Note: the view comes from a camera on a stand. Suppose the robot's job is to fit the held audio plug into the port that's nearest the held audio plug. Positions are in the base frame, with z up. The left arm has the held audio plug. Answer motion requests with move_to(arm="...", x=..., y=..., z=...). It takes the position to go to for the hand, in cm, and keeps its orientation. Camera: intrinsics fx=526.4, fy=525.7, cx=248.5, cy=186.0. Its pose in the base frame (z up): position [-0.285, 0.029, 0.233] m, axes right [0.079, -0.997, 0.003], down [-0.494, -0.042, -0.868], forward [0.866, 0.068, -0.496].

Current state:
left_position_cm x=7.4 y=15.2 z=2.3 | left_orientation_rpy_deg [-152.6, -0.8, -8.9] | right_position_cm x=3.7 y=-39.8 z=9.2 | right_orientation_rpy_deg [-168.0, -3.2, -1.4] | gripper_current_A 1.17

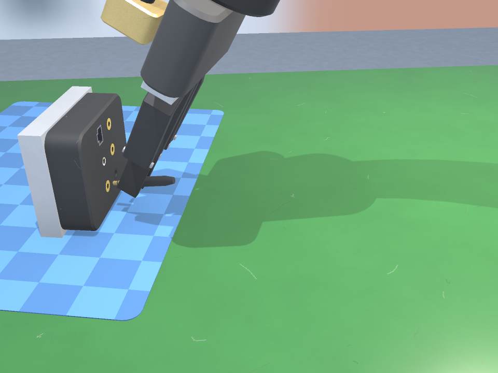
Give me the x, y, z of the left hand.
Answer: x=7.4 y=15.2 z=2.3
